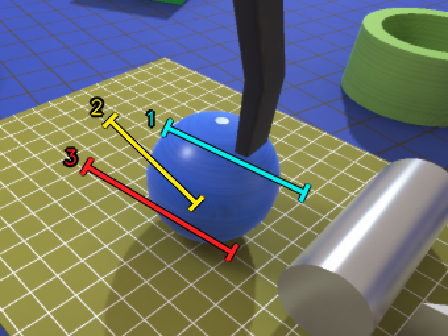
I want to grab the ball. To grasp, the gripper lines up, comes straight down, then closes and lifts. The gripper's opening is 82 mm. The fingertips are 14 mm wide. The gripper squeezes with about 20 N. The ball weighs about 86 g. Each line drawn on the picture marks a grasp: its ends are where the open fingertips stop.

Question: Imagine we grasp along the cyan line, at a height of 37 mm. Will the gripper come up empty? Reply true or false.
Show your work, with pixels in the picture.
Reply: Open fingertips: (166, 127) and (304, 192)
Way in: clear.
The fingers overlap it by 27 mm from their tips.
Width at the pads: 60 mm
Once gripped, the pads press on it about 15° from head-on.
Weight: about 86 g
Center of mass: (211, 177), 15 mm horizontally from the middle of where it's gripped
The pads can hold that.
Answer: false
